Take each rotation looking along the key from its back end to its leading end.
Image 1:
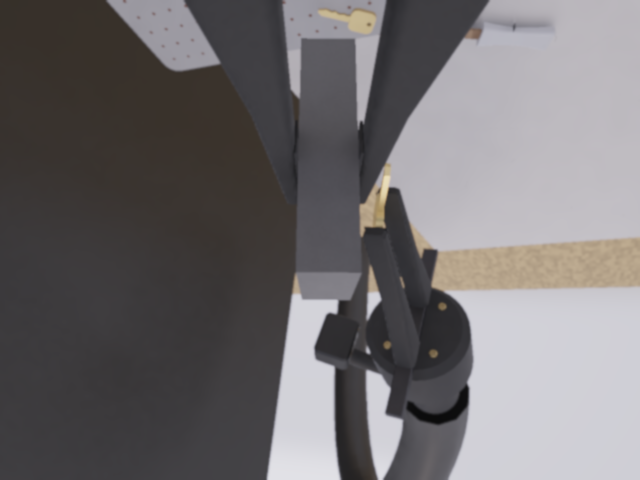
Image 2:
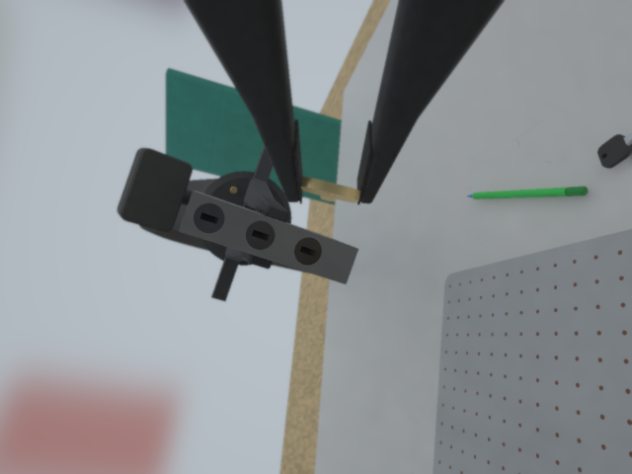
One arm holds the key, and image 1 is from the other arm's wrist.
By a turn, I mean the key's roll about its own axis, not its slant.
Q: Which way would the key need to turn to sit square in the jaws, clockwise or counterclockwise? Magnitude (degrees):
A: 13° counterclockwise
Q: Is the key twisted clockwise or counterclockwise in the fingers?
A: Clockwise
